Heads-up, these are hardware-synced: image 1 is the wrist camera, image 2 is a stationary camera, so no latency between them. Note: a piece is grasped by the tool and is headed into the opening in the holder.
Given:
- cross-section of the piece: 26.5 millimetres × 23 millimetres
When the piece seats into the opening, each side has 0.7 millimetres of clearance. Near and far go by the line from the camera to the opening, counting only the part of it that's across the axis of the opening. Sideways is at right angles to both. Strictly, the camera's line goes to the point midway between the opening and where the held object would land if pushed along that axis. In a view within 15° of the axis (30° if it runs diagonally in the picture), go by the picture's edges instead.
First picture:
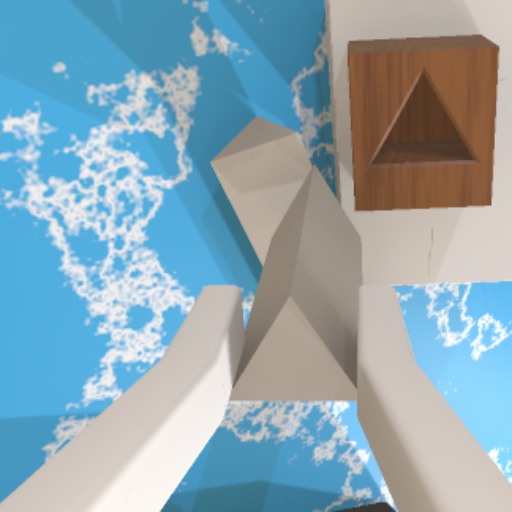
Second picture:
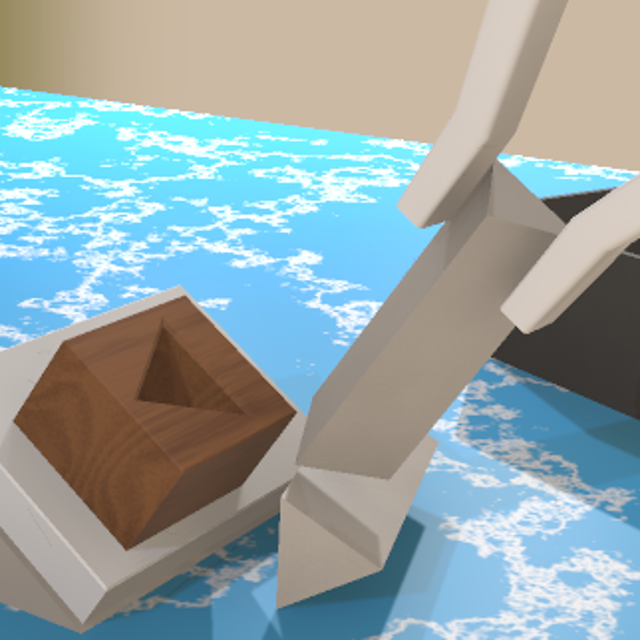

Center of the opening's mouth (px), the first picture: (423, 134)
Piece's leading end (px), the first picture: (315, 213)
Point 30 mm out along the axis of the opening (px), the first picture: (435, 167)
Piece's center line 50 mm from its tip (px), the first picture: (303, 297)
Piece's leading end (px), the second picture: (332, 446)
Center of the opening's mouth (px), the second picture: (184, 376)
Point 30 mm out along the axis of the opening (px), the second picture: (249, 283)
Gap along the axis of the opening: 0.1 mm
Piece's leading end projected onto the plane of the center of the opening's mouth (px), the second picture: (332, 447)
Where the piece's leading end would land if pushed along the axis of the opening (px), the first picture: (315, 213)

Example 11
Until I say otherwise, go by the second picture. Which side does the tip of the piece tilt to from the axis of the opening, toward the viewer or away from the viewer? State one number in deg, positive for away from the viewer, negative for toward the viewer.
0.0

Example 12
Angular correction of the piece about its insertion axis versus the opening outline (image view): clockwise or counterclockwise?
counterclockwise

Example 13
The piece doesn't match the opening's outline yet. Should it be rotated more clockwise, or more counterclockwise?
It should be rotated more counterclockwise.

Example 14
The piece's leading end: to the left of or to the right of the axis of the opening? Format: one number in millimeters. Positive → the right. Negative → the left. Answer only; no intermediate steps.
36.1

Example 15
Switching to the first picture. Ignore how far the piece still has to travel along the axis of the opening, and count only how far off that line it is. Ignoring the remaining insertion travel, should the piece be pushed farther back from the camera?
No.

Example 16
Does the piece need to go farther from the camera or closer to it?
Closer to the camera, by 21.5 mm.
